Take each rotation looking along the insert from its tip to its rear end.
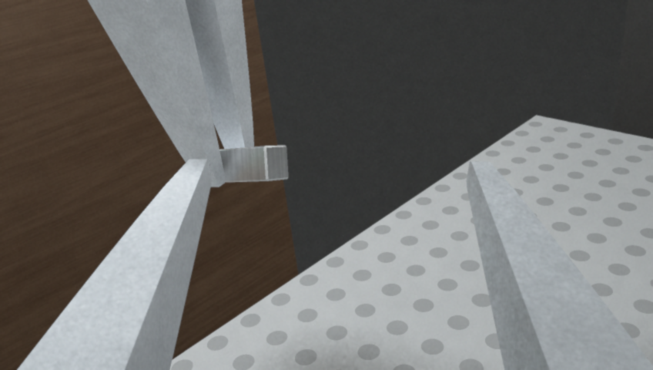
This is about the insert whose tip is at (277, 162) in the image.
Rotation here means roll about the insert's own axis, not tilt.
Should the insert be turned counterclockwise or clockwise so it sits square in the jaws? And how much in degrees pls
Counterclockwise, 21°
